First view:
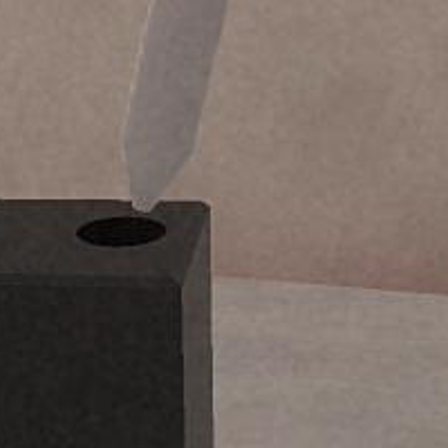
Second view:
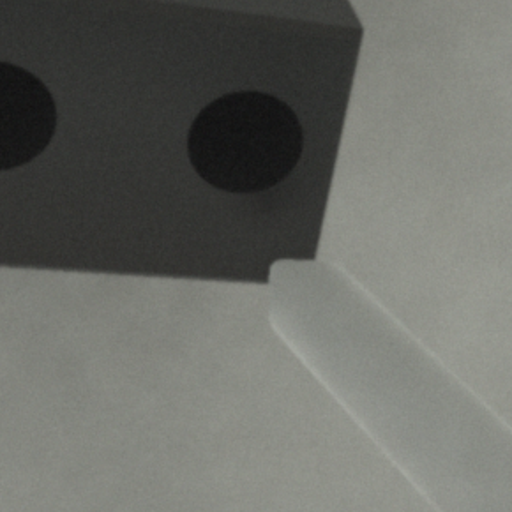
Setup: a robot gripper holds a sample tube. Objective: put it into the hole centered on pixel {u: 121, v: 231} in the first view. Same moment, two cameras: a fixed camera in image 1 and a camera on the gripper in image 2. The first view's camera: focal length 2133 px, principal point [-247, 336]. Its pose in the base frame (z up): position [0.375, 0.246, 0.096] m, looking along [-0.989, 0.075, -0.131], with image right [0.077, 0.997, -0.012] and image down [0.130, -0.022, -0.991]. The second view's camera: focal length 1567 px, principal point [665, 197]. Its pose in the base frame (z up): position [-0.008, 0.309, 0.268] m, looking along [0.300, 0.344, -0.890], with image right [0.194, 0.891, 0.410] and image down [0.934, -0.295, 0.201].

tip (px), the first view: [141, 209]
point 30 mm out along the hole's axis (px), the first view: [115, 51]
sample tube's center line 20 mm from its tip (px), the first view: [170, 83]
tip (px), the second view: [280, 269]
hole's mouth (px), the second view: [246, 142]
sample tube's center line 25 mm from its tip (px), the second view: [365, 356]
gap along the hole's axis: 8.6 mm
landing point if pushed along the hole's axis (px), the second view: [270, 237]
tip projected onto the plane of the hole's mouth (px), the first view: [143, 261]
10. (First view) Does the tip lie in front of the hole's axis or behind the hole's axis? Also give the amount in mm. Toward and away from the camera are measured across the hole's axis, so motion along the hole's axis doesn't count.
14.0 mm in front
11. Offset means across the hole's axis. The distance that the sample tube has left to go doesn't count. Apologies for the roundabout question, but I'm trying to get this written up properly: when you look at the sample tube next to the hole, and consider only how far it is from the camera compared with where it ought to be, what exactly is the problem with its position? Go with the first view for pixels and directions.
It's too close to the camera
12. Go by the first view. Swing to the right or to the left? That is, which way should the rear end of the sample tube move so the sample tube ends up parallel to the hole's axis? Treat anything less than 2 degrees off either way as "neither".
left
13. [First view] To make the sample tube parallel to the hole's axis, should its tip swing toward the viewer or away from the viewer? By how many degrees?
4 degrees away
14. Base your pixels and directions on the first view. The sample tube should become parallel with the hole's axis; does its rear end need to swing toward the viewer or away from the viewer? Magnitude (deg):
4 degrees toward
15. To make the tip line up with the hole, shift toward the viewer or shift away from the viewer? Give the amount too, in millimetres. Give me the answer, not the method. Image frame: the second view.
14.3 mm toward
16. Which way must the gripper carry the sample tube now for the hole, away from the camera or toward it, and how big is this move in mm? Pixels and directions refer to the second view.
Toward the camera, 14.3 mm.
